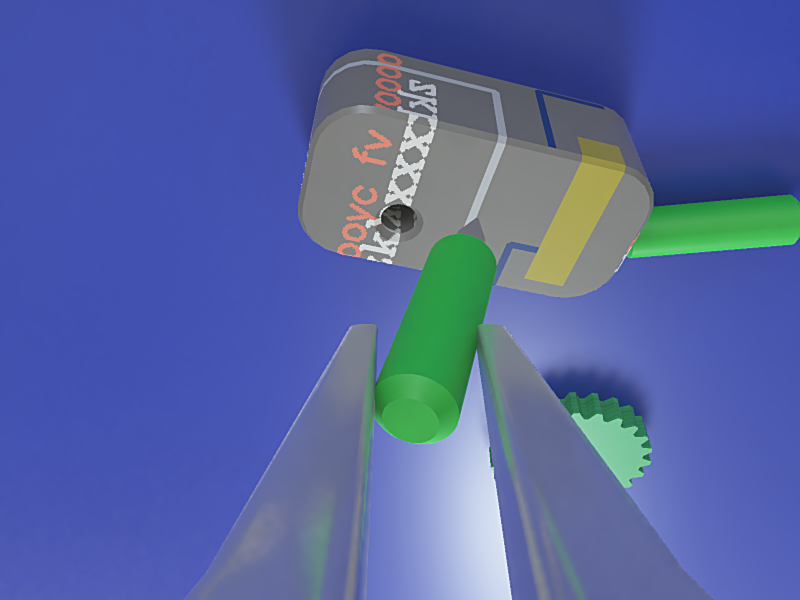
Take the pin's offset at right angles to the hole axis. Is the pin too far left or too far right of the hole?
right
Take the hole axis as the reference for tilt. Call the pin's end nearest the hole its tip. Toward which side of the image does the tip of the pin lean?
Right
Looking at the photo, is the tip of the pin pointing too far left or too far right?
It's pointing too far right.
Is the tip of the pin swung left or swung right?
It's swung right.
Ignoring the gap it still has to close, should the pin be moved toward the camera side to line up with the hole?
No
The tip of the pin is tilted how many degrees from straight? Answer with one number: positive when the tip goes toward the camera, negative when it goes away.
-10°
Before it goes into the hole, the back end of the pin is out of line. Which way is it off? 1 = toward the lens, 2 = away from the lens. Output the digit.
1
